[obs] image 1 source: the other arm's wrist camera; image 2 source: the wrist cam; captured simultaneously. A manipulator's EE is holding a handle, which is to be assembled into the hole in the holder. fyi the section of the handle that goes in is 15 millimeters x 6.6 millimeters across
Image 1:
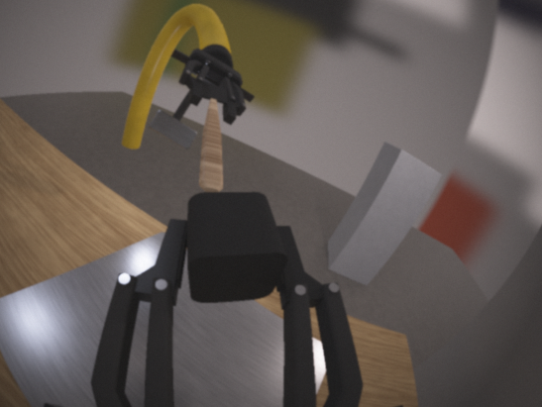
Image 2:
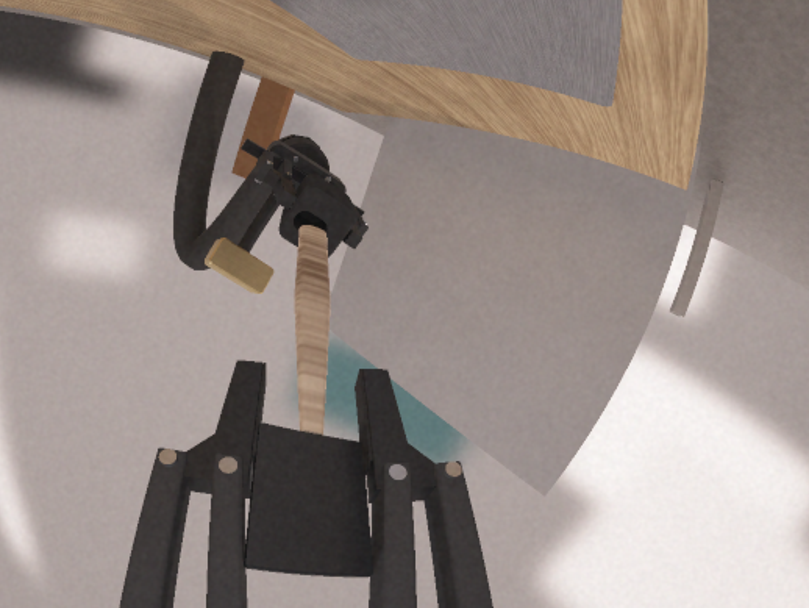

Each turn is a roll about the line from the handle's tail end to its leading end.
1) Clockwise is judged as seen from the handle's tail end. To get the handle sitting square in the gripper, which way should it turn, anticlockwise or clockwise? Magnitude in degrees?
anticlockwise, 15°
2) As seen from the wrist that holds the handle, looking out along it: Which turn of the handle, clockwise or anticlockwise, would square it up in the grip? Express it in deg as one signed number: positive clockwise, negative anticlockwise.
-15
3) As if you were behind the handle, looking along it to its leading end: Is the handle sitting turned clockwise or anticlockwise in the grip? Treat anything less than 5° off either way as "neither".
clockwise
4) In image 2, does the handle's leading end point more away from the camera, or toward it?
away
